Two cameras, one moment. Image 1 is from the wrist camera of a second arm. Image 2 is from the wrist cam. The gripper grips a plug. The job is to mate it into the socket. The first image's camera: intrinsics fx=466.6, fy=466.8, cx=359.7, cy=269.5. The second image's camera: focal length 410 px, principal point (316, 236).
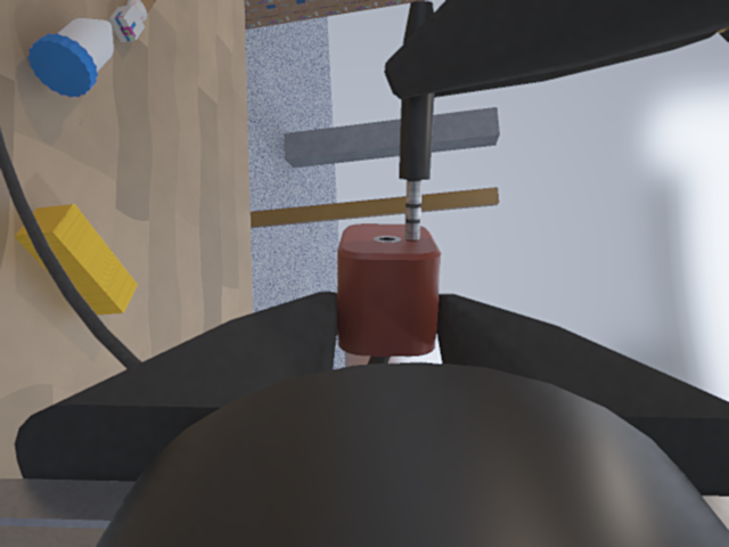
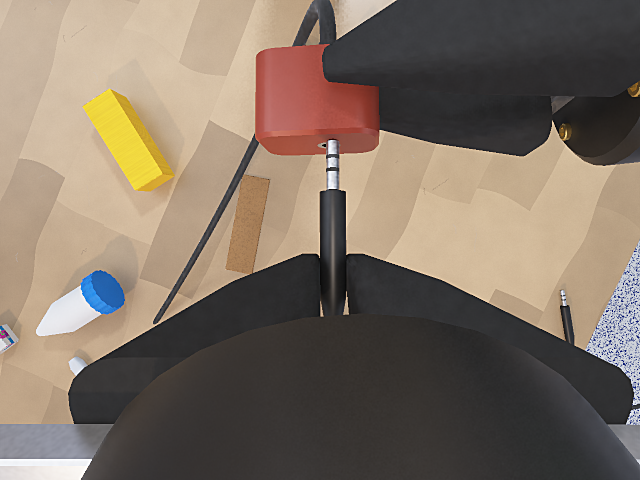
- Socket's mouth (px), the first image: (387, 239)
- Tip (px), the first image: (411, 240)
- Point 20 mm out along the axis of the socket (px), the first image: (389, 150)
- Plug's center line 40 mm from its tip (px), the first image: (419, 50)
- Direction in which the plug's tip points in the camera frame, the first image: [-0.01, 0.96, 0.29]
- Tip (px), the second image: (332, 140)
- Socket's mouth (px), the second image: (328, 145)
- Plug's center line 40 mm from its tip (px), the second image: (333, 290)
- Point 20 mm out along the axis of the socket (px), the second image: (329, 216)
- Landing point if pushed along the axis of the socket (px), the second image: (332, 139)
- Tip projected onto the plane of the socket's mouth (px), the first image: (411, 241)

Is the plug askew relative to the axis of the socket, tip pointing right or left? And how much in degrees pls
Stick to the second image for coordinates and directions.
0.0 degrees

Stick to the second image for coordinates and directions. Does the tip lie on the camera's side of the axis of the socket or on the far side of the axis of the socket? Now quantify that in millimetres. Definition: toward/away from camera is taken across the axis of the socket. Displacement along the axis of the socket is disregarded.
Camera's side, 5.7 mm
